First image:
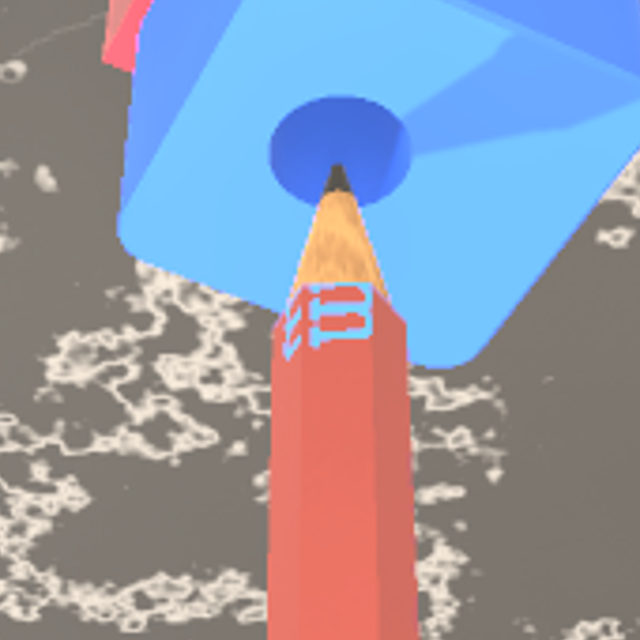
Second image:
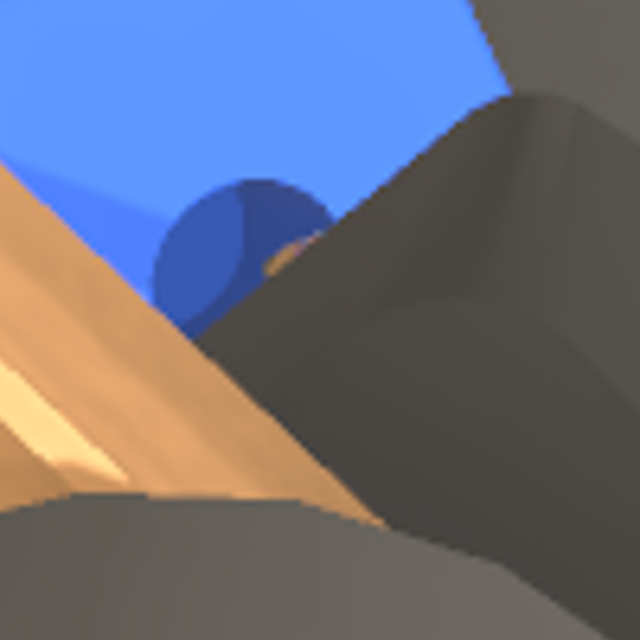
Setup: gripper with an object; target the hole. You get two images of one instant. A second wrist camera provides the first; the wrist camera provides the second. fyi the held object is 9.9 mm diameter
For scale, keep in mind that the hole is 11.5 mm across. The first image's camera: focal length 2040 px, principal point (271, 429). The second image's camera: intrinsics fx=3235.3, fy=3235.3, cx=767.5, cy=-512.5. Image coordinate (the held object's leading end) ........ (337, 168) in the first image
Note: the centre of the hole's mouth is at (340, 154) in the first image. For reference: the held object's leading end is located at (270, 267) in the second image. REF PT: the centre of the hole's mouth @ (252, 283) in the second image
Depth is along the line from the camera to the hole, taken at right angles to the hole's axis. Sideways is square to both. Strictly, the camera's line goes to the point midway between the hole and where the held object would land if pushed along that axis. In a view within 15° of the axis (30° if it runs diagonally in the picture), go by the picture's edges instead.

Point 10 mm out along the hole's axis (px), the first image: (341, 236)
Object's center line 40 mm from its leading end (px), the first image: (341, 566)
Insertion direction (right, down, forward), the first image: [0.02, -0.72, 0.70]
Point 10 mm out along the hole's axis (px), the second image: (304, 309)
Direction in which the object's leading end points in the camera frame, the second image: [-0.44, 0.13, 0.89]
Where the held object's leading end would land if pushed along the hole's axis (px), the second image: (269, 266)
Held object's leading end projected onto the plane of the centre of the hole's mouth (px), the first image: (337, 166)
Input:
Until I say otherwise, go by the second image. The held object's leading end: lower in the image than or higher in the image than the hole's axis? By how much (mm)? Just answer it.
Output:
Higher, 1.2 mm
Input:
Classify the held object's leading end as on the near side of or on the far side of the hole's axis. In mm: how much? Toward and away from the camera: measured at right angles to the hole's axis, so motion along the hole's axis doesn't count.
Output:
Far side, 0.4 mm
